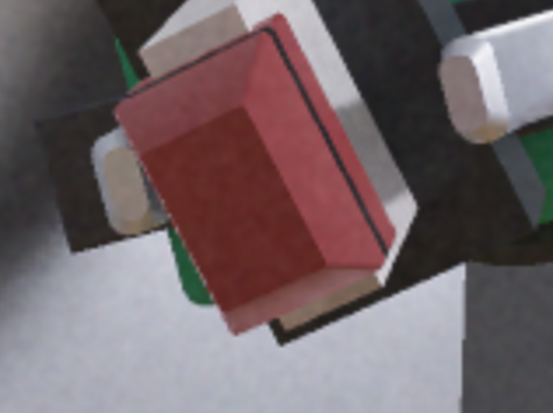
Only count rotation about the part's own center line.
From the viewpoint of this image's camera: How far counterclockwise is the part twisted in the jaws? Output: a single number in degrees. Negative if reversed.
11

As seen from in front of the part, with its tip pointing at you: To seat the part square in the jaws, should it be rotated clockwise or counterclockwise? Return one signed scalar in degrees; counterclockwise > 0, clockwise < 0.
-11

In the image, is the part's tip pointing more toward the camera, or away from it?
Toward
